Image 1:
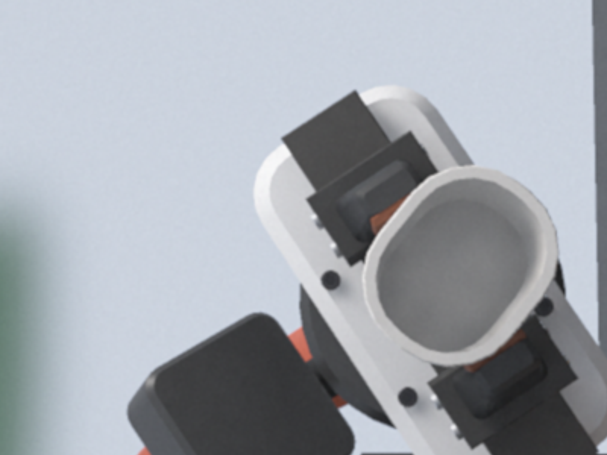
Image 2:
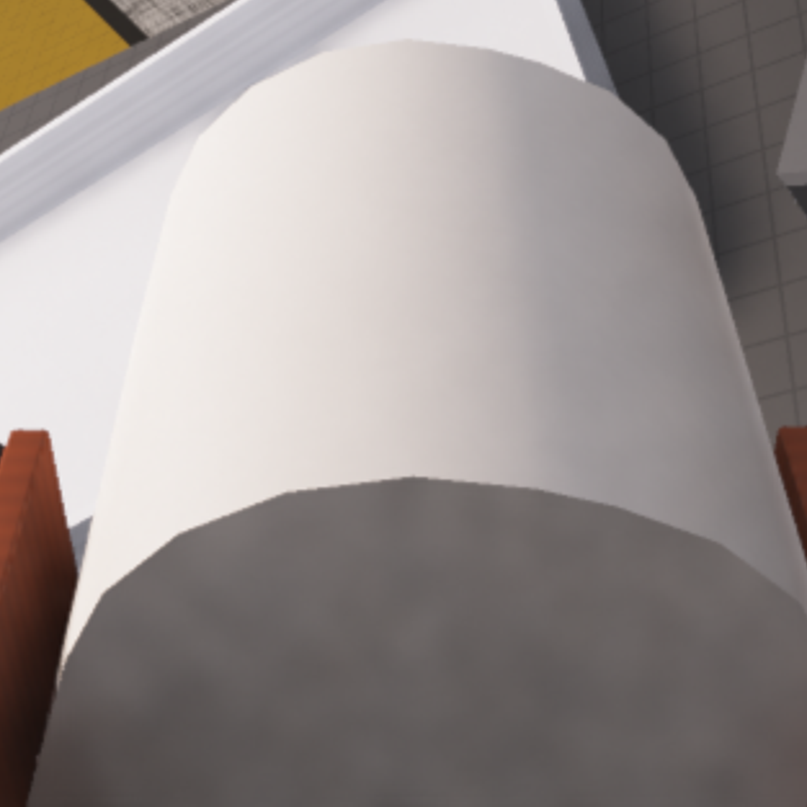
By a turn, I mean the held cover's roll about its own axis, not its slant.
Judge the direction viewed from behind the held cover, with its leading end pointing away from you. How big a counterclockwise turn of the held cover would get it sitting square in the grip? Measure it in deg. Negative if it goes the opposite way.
17
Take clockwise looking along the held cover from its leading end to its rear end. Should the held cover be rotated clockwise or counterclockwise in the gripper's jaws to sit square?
clockwise
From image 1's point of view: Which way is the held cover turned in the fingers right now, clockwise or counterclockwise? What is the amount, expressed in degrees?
counterclockwise, 17°
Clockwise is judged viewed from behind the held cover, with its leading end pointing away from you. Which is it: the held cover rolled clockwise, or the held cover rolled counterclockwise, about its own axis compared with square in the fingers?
clockwise
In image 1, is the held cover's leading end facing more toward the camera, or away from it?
toward
